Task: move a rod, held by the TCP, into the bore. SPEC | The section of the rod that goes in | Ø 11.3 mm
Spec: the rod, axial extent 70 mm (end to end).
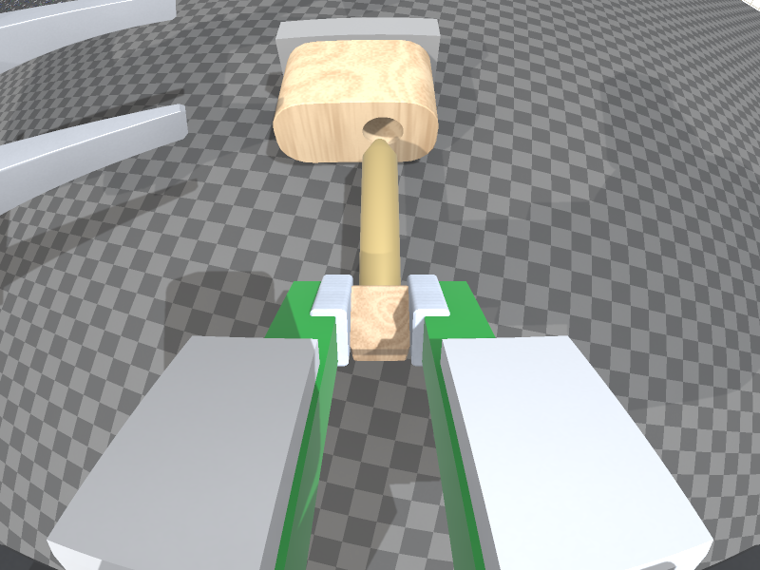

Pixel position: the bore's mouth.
(382, 131)

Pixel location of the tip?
(379, 143)

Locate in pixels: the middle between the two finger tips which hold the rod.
(379, 299)

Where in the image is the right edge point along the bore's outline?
(403, 131)

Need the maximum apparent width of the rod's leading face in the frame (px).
13 px

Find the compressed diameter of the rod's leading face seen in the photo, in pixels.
9 px

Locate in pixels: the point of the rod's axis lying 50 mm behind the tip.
(379, 282)

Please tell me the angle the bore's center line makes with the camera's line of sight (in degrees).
46°

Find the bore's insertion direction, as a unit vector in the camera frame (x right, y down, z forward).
[0.00, -0.92, 0.39]

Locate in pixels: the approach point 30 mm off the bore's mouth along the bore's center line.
(383, 204)

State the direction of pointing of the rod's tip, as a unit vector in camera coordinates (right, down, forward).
[0.00, -0.92, 0.38]

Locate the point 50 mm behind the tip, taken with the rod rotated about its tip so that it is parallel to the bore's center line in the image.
(379, 282)

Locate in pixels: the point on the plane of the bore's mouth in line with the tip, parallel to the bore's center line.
(379, 131)

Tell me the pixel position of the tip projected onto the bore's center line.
(383, 143)

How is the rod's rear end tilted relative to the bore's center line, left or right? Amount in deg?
0°

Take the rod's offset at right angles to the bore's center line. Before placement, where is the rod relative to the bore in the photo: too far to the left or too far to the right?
It's too far to the left.

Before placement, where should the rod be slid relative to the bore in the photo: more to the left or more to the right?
It should be slid more to the right.

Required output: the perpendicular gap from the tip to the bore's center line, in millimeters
1.0 mm
